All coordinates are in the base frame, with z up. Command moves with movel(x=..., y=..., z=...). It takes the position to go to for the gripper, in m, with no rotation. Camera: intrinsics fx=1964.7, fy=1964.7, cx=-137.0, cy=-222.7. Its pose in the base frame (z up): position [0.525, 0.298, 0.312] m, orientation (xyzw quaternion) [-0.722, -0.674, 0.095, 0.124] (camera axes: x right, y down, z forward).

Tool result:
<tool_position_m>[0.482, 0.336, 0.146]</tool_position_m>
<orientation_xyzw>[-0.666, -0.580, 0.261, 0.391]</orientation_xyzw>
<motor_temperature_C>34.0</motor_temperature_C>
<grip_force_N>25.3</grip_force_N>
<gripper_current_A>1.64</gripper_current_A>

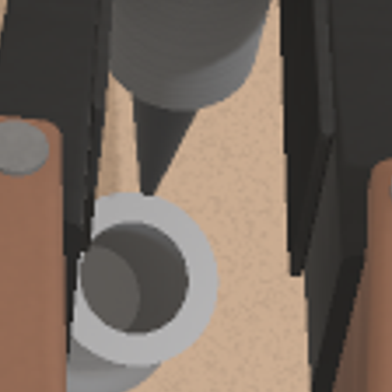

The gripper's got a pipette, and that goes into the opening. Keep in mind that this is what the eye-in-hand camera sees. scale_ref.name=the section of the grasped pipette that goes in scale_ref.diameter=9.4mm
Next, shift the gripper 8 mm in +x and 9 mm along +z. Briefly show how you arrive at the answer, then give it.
Now at [0.482, 0.336, 0.146]
Move by [0.008, 0.000, 0.009]
x: 0.482 + 0.008 = 0.490
y: 0.336 + 0.000 = 0.336
z: 0.146 + 0.009 = 0.155
Final answer: movel(x=0.490, y=0.336, z=0.155)

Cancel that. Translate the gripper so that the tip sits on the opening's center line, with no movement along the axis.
movel(x=0.491, y=0.334, z=0.146)
